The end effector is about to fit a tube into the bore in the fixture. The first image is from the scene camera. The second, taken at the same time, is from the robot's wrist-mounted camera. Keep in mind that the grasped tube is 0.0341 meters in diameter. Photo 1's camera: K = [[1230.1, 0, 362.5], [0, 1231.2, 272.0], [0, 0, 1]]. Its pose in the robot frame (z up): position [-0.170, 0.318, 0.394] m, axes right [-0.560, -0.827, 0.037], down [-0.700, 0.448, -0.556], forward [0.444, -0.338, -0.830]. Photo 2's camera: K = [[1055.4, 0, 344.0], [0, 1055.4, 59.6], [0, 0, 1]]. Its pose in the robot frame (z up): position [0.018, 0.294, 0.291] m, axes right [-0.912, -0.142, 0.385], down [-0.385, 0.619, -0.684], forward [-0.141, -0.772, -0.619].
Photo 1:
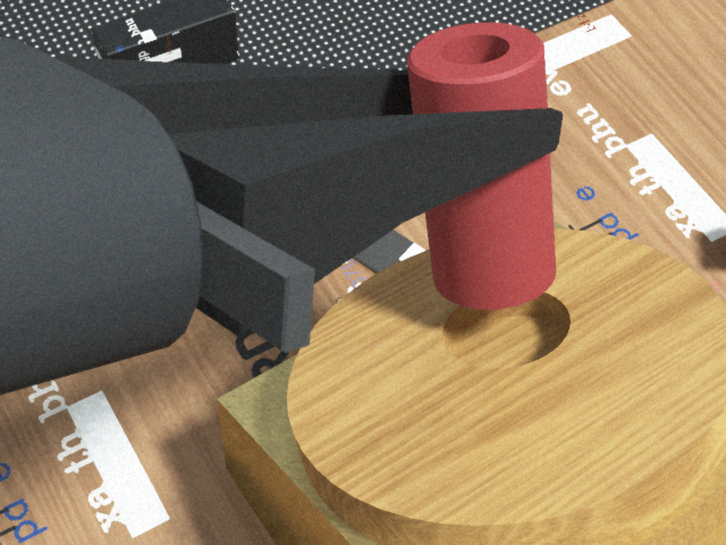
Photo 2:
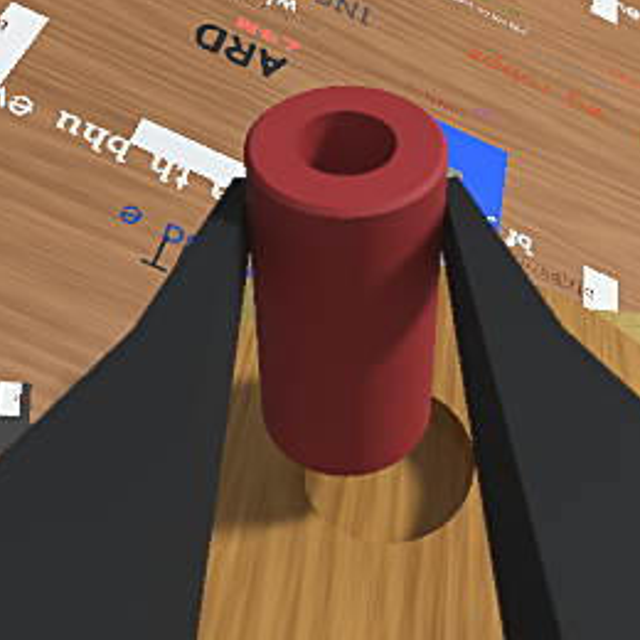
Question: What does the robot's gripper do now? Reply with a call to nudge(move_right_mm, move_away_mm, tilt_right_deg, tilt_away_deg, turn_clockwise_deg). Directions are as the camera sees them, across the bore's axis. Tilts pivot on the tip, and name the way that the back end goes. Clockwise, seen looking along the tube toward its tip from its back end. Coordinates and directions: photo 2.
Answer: nudge(7.7, -6.2, -3, -4, 0)
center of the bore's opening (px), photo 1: (505, 326)
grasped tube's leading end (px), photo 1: (494, 272)
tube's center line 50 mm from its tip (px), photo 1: (480, 111)
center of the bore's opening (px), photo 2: (387, 458)
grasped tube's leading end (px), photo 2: (346, 401)
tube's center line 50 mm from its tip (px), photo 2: (346, 218)
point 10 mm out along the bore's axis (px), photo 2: (386, 431)
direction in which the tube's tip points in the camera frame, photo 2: [0.00, 0.82, 0.57]
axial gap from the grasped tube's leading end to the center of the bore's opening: 11.5 mm
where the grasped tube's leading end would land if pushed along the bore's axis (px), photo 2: (348, 433)
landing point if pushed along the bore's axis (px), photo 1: (500, 305)
